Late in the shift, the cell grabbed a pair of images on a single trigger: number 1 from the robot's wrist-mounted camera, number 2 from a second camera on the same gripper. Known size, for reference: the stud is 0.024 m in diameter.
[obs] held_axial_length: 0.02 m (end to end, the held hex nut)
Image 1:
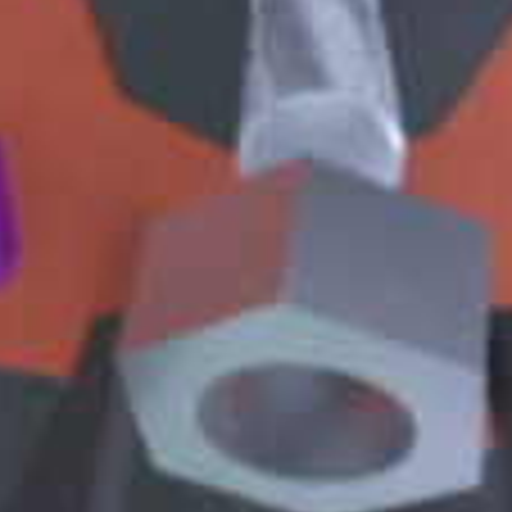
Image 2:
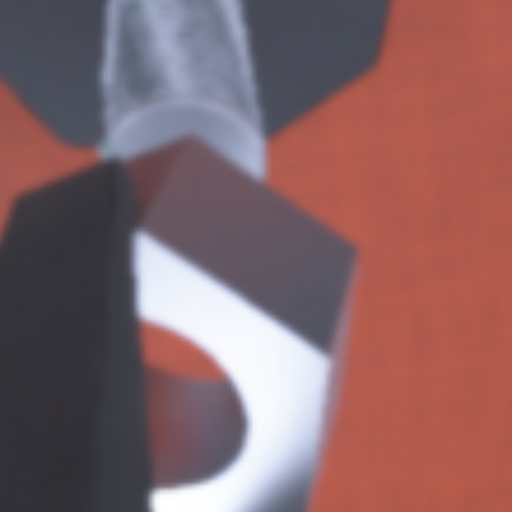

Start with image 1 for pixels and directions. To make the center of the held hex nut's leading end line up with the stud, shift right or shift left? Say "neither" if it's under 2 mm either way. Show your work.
Leading end at (325, 283), stud at (321, 164)
Gap along the axis ≈ 28.7 mm
Pushed straight on, it lands at (321, 164)
Its miss has a component of 0.2 px right
Scale that way ≈ 7.07 px/mm
Offset = 0.2 / 7.07 = 0.0 mm
So: neither

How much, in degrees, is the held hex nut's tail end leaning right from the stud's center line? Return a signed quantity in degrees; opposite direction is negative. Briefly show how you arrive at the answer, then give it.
Leading end at (325, 283)
20 mm back along its center line: (305, 424)
If it were straight, that would be at (329, 394)
The difference has a component of 25.4 px left
At about 9.33 px/mm, that's 25.4 / 9.33 = 2.7 mm
Its tail end leans asin(2.7 / 20) = 8° that way, so its leading end points right
So: -8

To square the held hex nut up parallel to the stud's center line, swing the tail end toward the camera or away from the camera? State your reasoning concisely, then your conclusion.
Leading end at (325, 283)
20 mm back along its center line: (305, 424)
If it were straight, that would be at (329, 394)
The difference has a component of 35.5 px away from the camera
At about 6.87 px/mm, that's 35.5 / 6.87 = 5.2 mm
Its tail end leans asin(5.2 / 20) = 15° that way, so its leading end points toward the camera
So: toward

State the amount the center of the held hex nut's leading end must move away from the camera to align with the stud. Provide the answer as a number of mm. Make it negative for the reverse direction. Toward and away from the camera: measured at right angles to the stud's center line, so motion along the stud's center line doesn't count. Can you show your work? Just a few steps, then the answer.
Image 1: leading end at (325, 283), stud at (321, 164)
Image 2: leading end at (189, 297), stud at (183, 173)
Let g be the gap along the axis, d the offset away from image 1's camera, and s the offset to the right in image 1
s ≈ 0.0 mm
In image 1 it looks 14.2 mm out along the axis: 0.5 g + 0.87 d = 14.2
In image 2 it looks 0.1 mm across the axis (right is positive): -0.92 d + 0.4 s = 0.1
Solving: g = 28.6 mm, d = -0.1 mm
So: 0.1
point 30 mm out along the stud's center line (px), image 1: (325, 290)
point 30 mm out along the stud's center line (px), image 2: (188, 304)
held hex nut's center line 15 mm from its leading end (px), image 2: (151, 376)
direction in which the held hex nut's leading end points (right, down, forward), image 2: [0.33, -0.49, 0.81]
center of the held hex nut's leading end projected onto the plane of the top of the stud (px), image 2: (183, 173)
